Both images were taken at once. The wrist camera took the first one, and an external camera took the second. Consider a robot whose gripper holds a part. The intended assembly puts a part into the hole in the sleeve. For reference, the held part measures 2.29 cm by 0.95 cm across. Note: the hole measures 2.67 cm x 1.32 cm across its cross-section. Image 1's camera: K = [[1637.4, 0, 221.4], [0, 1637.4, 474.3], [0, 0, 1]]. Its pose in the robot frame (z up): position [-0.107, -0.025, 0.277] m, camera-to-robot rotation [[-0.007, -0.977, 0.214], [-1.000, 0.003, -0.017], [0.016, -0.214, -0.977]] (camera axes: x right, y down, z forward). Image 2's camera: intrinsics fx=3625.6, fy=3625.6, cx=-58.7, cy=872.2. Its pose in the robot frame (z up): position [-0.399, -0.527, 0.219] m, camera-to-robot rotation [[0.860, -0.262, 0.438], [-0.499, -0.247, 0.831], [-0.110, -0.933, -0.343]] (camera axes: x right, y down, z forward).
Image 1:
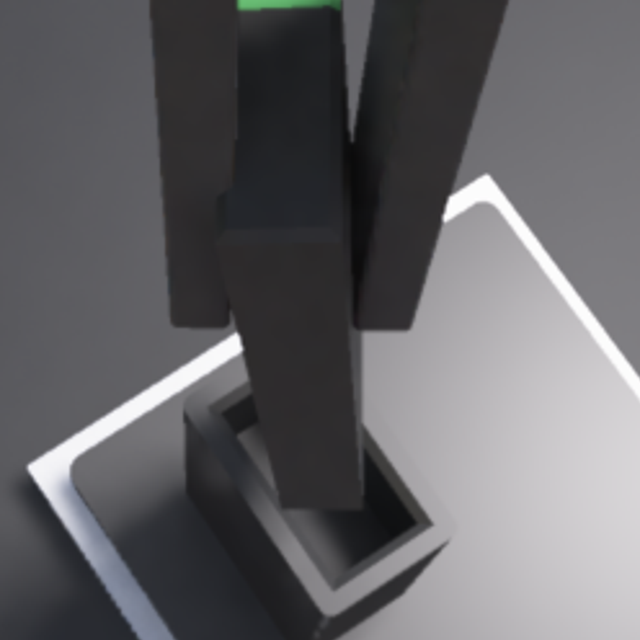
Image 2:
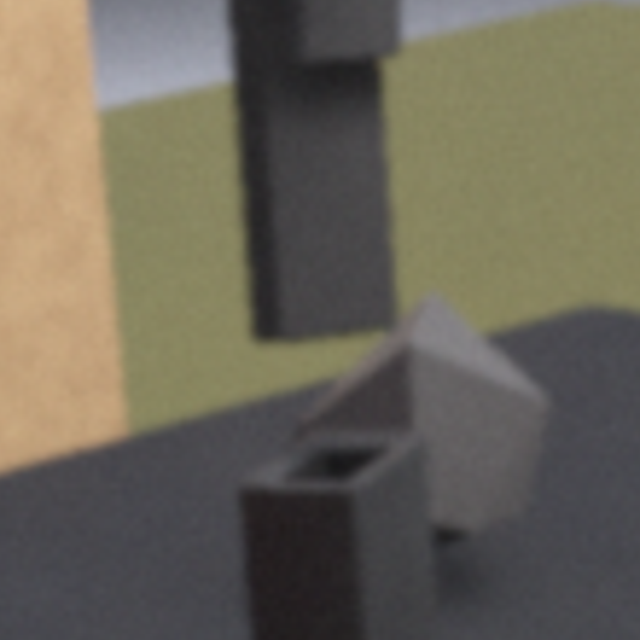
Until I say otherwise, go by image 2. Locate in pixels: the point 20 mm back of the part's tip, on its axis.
(317, 214)
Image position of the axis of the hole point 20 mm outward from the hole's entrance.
(324, 341)
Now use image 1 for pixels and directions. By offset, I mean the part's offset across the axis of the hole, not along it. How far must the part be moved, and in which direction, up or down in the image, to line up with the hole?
1.1 mm down
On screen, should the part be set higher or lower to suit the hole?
lower
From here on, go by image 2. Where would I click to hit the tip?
(325, 337)
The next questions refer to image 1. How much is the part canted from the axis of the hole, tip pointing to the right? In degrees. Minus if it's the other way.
+7
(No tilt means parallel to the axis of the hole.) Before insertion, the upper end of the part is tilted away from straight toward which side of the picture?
Left
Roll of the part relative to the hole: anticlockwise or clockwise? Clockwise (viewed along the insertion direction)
Clockwise
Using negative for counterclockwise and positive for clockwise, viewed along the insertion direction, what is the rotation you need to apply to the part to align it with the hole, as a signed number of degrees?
-35°
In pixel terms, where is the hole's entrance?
(319, 465)
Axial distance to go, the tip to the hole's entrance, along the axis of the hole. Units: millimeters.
20.3 mm
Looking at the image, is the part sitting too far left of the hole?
Yes
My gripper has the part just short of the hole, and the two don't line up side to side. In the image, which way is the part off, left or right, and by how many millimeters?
Left, 1.1 mm
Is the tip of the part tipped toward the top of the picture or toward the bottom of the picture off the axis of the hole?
Down
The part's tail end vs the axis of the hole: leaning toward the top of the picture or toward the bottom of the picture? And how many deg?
5° up
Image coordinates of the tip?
(322, 418)
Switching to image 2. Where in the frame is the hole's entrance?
(332, 459)
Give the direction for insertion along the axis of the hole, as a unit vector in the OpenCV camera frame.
[0.11, 0.93, 0.34]
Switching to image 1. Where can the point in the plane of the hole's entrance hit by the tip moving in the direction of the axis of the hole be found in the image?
(310, 457)
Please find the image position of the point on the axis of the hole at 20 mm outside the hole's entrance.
(332, 428)
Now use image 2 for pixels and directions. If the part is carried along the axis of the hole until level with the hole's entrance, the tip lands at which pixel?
(334, 457)
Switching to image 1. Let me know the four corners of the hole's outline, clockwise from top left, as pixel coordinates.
(220, 410), (303, 356), (419, 522), (335, 577)
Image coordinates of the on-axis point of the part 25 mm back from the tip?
(311, 339)
